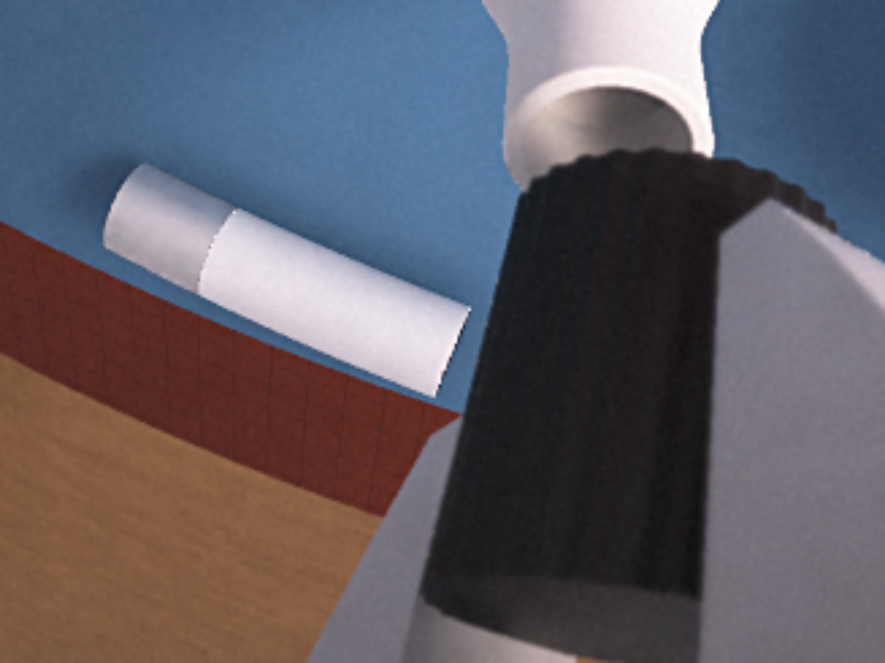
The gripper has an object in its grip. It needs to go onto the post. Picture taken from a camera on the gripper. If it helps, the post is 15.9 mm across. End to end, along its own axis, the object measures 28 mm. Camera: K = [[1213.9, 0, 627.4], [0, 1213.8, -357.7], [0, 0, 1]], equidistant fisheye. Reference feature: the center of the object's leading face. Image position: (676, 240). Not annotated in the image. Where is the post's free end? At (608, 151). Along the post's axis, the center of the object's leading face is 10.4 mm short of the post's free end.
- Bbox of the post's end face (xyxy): [502, 70, 712, 224]
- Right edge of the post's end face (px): (713, 143)
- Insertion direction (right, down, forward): [-0.04, -0.30, 0.95]
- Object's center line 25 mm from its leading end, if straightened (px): (709, 548)
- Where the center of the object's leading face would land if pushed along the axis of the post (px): (666, 144)

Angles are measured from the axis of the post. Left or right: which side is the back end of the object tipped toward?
Left

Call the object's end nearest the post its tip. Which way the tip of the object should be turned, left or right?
It should be turned to the left.

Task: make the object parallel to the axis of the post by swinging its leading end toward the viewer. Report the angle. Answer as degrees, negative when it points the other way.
-13.3

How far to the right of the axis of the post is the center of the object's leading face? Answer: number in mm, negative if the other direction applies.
4

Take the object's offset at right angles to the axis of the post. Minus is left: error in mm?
4 mm
